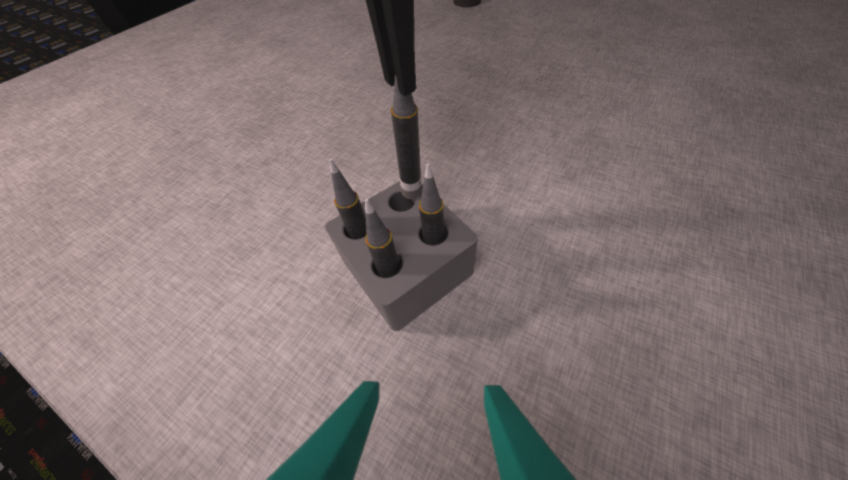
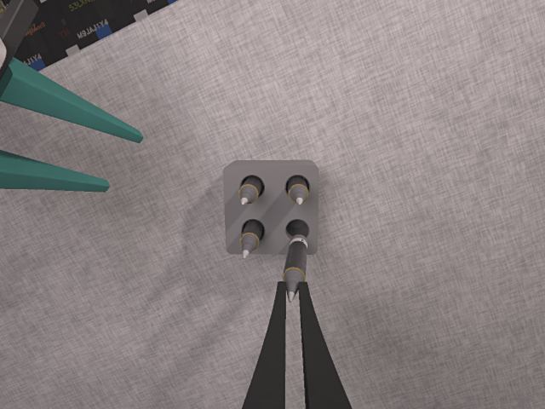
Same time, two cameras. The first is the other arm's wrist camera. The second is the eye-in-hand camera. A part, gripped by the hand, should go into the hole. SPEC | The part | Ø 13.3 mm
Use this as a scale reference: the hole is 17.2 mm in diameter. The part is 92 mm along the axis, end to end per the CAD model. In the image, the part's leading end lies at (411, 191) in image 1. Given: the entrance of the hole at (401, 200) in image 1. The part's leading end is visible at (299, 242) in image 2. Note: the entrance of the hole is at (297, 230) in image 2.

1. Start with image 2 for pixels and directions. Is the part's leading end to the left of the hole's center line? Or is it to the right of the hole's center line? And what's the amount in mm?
Right, 0.5 mm
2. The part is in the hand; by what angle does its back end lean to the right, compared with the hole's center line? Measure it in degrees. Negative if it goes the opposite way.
-4
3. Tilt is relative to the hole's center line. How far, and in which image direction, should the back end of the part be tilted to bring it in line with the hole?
4° to the right
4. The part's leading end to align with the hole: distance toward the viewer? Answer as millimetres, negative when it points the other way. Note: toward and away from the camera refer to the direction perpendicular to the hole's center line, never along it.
9.0
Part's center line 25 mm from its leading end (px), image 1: (409, 165)
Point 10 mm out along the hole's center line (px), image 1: (399, 189)
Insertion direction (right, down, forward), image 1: [0.04, 0.59, 0.81]
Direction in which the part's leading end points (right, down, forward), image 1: [-0.01, 0.54, 0.84]
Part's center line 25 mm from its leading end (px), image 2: (297, 254)
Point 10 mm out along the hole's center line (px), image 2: (297, 235)
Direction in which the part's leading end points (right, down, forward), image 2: [0.12, -0.21, 0.97]
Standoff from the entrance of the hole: 0.6 mm
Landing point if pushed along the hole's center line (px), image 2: (298, 242)
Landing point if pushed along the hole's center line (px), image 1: (411, 192)
